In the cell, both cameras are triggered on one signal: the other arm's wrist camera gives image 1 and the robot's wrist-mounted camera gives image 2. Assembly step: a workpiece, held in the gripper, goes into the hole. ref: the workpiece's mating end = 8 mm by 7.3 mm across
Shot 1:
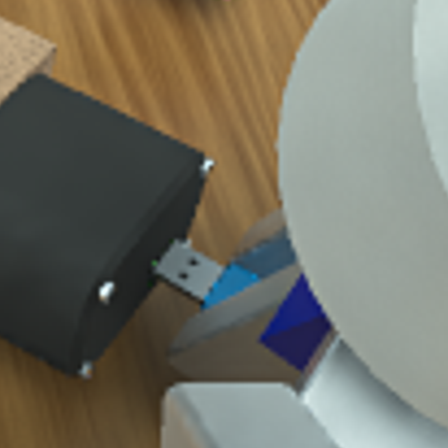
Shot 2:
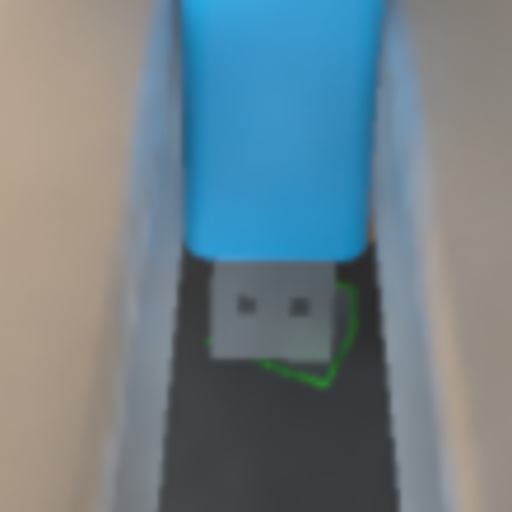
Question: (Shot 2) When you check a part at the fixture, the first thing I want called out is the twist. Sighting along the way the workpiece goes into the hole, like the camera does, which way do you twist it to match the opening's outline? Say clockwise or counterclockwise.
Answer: clockwise
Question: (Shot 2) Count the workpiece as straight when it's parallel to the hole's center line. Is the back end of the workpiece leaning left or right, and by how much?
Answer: Right, 3.9°
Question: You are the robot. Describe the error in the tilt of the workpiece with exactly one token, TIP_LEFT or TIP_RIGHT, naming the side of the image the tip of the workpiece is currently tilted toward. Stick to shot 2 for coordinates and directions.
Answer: TIP_LEFT
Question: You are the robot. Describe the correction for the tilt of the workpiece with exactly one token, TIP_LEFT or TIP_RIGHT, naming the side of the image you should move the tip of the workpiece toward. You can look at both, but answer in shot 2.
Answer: TIP_RIGHT
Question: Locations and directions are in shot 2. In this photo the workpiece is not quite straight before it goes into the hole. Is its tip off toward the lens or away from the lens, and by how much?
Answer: Away from the lens, 2.1°
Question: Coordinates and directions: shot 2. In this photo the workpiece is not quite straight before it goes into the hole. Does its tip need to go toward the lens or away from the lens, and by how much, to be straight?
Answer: Toward the lens, 2.1°
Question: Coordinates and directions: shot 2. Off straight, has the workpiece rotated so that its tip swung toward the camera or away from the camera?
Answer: Away from the camera
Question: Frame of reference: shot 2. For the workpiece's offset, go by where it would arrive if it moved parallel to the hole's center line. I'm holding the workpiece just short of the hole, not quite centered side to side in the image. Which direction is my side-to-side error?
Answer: Leftward.
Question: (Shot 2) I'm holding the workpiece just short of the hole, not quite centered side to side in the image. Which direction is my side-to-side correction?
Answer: Rightward.
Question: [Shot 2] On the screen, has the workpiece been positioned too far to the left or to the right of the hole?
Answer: It has been positioned too far to the left.
